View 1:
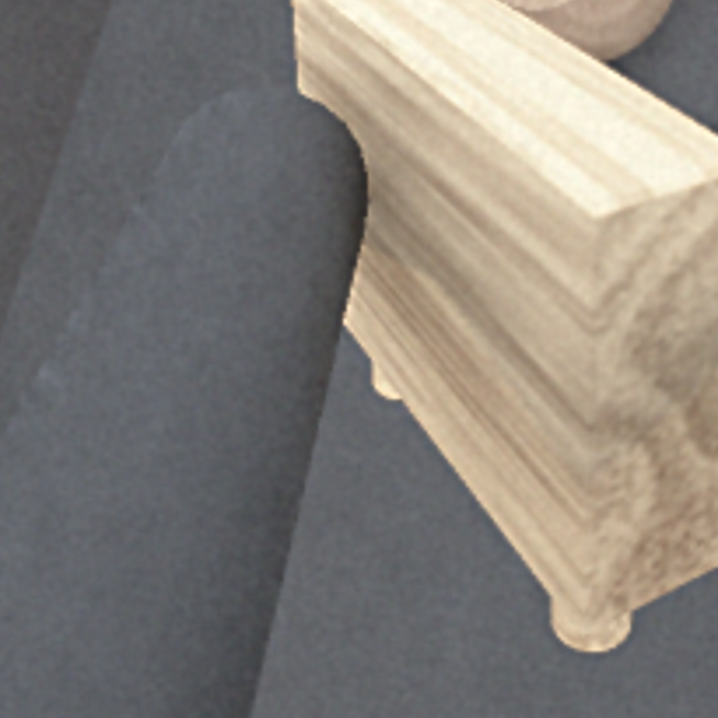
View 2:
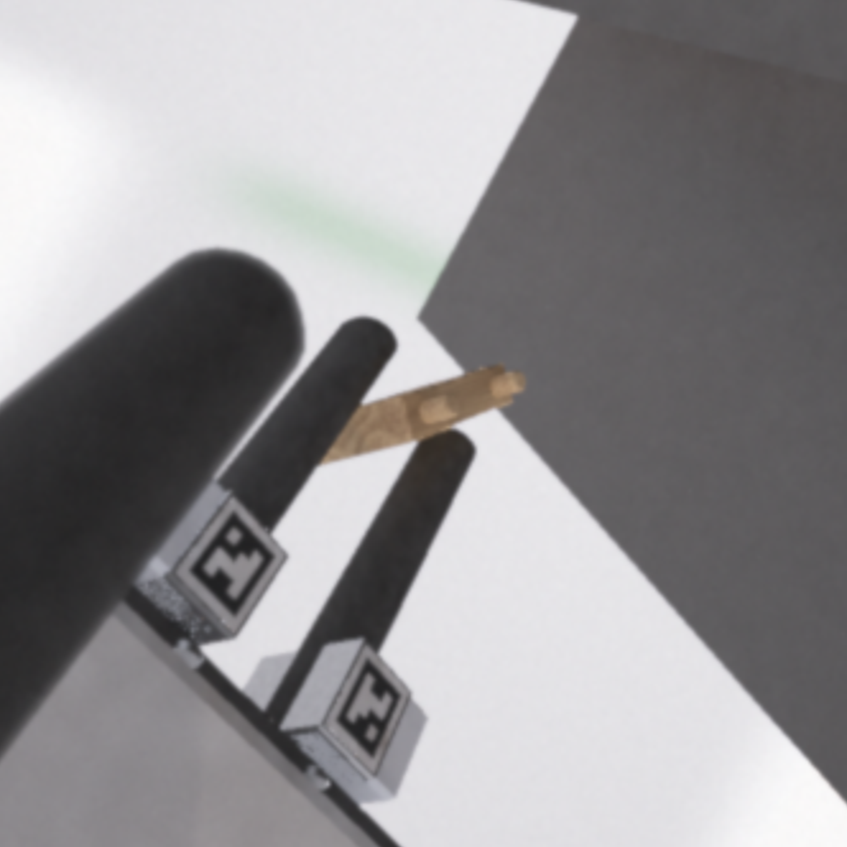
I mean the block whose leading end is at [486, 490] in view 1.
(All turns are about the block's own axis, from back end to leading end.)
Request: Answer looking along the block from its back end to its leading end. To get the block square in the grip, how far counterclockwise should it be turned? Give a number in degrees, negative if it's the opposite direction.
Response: -31
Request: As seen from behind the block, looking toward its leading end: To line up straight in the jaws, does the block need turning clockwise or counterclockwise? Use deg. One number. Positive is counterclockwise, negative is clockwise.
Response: -31
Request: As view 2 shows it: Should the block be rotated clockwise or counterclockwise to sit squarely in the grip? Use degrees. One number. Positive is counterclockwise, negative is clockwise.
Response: +31
